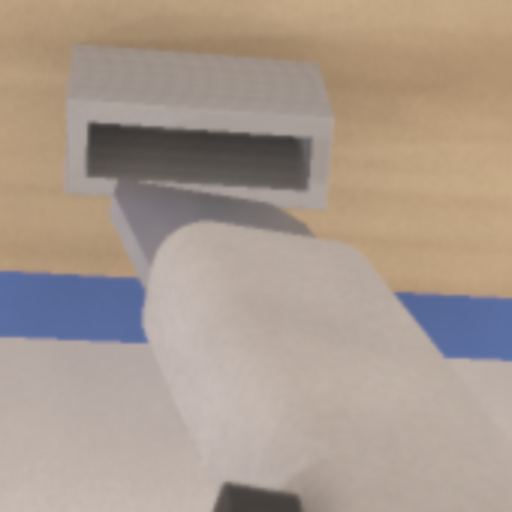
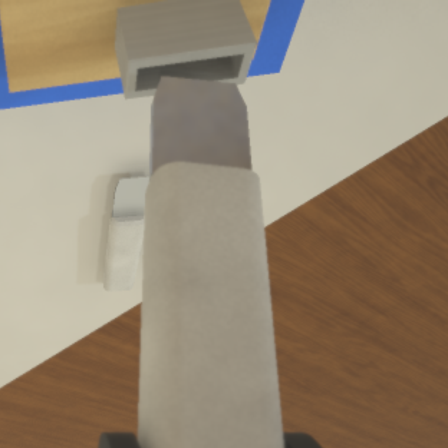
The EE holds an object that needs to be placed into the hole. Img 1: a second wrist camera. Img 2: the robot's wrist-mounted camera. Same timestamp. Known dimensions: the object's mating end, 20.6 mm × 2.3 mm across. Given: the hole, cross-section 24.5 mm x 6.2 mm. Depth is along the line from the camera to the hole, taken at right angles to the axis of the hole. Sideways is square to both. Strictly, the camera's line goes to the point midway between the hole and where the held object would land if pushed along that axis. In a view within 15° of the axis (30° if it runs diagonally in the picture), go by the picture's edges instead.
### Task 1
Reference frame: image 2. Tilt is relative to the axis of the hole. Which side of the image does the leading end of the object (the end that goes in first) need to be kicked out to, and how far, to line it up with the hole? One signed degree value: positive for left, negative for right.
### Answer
9.3°
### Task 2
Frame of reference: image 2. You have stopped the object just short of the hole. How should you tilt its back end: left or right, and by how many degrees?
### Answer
Right, 9.3°
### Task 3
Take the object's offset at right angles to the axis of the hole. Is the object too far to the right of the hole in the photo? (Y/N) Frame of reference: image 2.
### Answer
Y
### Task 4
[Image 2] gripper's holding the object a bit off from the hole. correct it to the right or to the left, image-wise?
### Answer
to the left
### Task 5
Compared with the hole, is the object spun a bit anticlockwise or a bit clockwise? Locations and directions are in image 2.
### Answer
clockwise
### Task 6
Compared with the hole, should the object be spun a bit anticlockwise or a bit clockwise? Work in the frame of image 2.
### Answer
anticlockwise
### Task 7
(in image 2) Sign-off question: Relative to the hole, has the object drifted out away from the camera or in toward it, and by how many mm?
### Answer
In toward the camera, 1.8 mm
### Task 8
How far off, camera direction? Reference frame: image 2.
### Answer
1.8 mm too close to the camera.
